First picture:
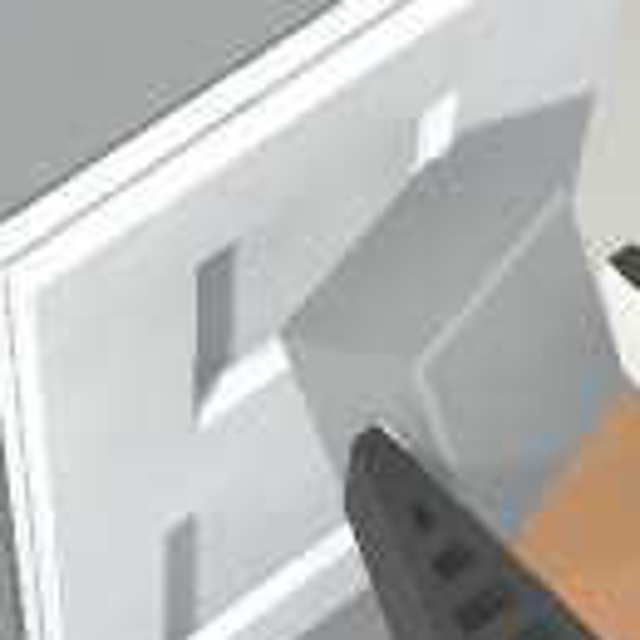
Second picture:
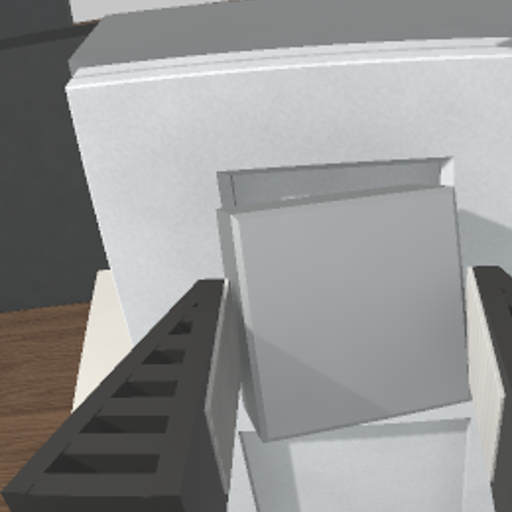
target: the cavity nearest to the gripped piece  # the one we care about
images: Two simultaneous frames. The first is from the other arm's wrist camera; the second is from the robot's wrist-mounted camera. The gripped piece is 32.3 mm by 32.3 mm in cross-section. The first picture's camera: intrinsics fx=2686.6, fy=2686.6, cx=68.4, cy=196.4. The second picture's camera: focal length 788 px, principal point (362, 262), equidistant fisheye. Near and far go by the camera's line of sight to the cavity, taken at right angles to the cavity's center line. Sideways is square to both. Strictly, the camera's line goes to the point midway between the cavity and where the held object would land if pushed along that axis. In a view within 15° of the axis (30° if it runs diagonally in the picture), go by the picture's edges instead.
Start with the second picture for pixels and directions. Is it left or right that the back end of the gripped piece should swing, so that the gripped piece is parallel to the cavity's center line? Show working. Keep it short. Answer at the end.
Leading end at (325, 293)
20 mm back along its center line: (359, 314)
If it were straight, that would be at (326, 377)
The difference has a component of 34.8 px right
At about 7.05 px/mm, that's 34.8 / 7.05 = 4.9 mm
Its back end leans asin(4.9 / 20) = 14° that way, so its leading end points left
Answer: left

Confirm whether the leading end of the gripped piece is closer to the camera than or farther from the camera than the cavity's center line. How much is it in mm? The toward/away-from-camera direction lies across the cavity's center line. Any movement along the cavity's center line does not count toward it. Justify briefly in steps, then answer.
The second picture: leading end at (325, 293), cavity at (341, 261)
The first picture: leading end at (387, 341), cavity at (322, 265)
Let g be the gap along the axis, d the offset away from the second picture's camera, and s the offset to the right in the second picture
s ≈ -3.0 mm
In the second picture it looks 5.1 mm out along the axis: 0.57 g + 0.82 d + 0.01 s = 5.1
In the first picture it looks 12.0 mm out along the axis: 0.93 g + 0.34 d + 0.17 s = 12.0
Solving: g = 15.0 mm, d = -4.1 mm
Answer: 4.1 mm closer

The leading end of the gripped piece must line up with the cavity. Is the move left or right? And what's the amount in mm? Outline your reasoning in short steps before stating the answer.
Leading end at (325, 293), cavity at (341, 261)
Gap along the axis ≈ 15.1 mm
Pushed straight in, it lands at (325, 242)
Its miss has a component of 16.5 px left
Scale that way ≈ 5.52 px/mm
Offset = 16.5 / 5.52 = 3.0 mm
Answer: 3.0 mm right

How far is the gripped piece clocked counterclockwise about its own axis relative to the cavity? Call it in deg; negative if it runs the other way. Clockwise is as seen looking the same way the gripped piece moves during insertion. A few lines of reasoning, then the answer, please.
Across its leading end, its midline runs from (314, 200) to (336, 382)
Matched to the cavity, that would run from (313, 201) to (337, 381)
So it's rolled about 1° clockwise
Answer: -1

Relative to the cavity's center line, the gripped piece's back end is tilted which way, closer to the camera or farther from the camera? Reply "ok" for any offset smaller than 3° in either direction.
closer

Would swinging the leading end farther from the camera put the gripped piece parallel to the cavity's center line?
no
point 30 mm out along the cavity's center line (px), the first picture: (484, 432)
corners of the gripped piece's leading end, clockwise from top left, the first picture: (423, 166), (488, 350), (352, 515), (277, 331)
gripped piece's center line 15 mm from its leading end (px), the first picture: (489, 368)
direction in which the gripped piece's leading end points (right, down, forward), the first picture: [-0.71, -0.17, 0.68]
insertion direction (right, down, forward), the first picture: [-0.60, -0.66, 0.45]
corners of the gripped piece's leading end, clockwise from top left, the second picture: (221, 213), (403, 189), (420, 365), (246, 398)
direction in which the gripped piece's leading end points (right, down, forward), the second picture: [-0.28, -0.11, 0.95]
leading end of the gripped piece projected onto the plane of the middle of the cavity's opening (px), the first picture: (307, 258)
